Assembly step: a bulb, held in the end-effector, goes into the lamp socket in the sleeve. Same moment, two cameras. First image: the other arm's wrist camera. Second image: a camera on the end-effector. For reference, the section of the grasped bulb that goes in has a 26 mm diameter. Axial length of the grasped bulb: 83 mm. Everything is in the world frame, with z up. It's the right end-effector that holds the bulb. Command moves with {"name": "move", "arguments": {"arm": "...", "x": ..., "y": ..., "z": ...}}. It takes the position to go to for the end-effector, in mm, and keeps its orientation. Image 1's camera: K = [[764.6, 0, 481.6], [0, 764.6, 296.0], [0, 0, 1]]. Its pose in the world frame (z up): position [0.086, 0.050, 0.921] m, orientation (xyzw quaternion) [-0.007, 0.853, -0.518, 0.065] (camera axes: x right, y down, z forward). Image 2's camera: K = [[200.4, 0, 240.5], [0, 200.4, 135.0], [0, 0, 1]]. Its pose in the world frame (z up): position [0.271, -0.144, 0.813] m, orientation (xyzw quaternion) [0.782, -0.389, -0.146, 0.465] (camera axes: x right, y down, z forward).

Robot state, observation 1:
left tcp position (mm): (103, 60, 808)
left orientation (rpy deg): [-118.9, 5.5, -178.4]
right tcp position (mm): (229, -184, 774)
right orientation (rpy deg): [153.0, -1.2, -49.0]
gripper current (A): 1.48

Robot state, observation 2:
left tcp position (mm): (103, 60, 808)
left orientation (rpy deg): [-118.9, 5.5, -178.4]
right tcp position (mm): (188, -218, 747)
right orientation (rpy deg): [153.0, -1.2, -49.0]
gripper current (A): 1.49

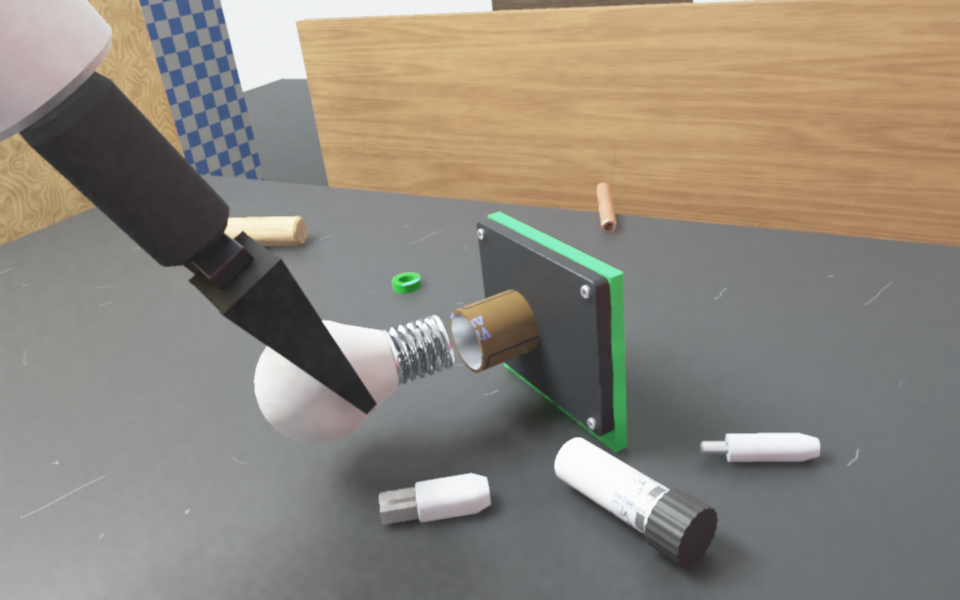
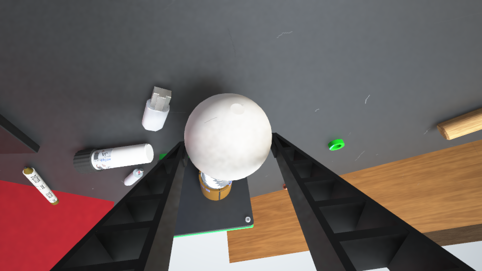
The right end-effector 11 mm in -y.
{"name": "move", "arguments": {"arm": "right", "x": 188, "y": -229, "z": 747}}
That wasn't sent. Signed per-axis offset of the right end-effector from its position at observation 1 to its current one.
(-41, -34, -27)
